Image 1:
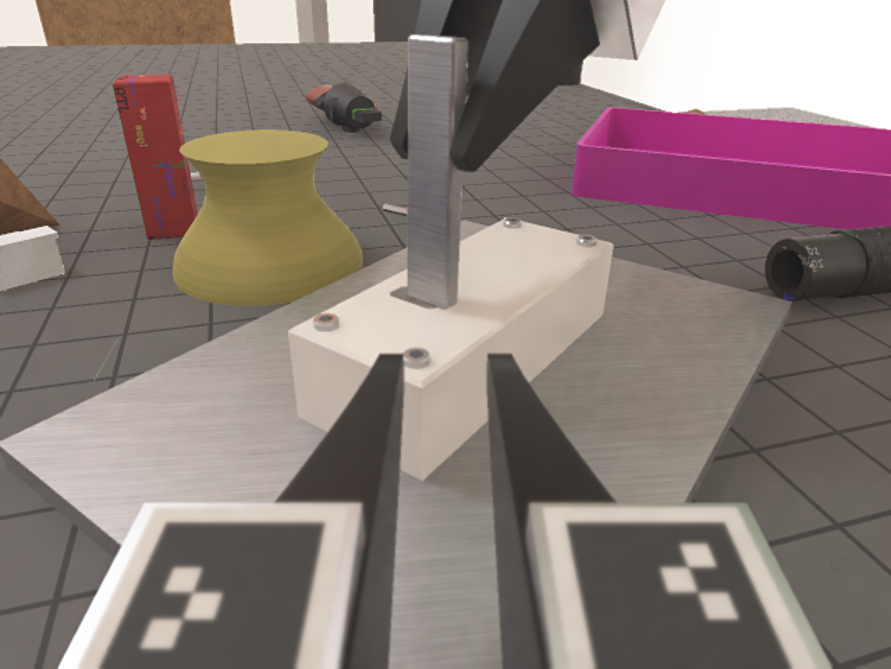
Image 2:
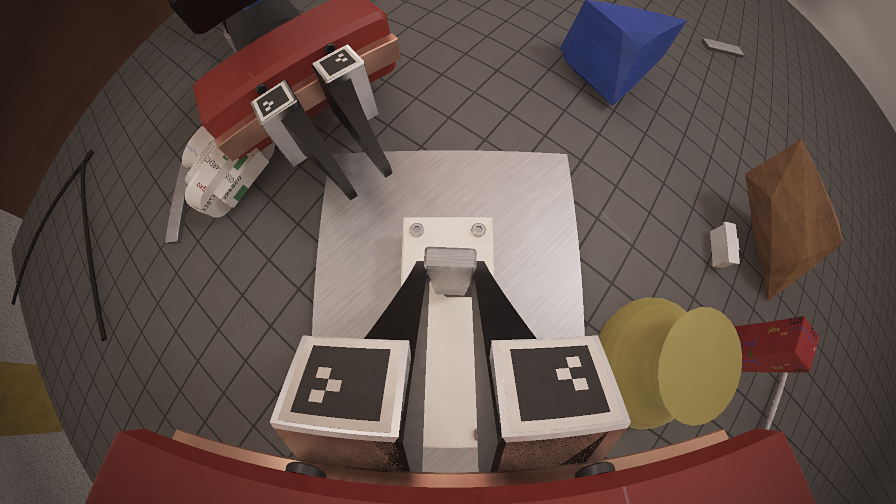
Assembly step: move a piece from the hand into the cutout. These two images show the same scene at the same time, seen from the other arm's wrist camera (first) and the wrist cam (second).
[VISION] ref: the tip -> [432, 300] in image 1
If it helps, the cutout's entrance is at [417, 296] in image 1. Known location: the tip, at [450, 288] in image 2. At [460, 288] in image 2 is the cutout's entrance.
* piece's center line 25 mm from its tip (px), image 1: [434, 187]
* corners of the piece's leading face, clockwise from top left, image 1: [408, 296], [419, 291], [455, 304], [444, 309]
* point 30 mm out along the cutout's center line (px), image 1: [417, 160]
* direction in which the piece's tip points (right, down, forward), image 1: [-0.03, 0.88, 0.47]
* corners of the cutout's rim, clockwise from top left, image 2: [443, 279], [478, 279], [478, 296], [443, 296]
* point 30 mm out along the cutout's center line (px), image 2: [464, 271]
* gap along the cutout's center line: 0.2 mm
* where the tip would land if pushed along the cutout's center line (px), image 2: [450, 288]
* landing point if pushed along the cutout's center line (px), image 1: [432, 301]

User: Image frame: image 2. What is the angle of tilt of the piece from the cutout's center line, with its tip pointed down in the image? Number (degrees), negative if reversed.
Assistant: -1

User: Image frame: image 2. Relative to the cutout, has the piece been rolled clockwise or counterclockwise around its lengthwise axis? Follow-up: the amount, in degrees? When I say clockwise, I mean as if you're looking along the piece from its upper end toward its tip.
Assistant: 2 degrees clockwise

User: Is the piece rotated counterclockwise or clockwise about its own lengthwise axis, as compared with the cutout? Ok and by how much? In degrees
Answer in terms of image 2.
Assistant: 2 degrees clockwise

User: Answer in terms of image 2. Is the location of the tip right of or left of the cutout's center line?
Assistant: left

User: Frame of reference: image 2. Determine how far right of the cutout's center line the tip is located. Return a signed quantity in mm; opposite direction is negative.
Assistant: -3.8

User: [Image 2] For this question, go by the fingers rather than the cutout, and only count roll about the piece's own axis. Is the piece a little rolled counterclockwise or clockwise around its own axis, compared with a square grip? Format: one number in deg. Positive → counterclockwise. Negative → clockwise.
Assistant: -2

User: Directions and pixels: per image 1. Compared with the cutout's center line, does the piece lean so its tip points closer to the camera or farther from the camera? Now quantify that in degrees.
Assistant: 1 degree closer

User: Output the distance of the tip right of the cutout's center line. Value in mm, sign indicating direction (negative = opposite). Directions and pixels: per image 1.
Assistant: 3.1
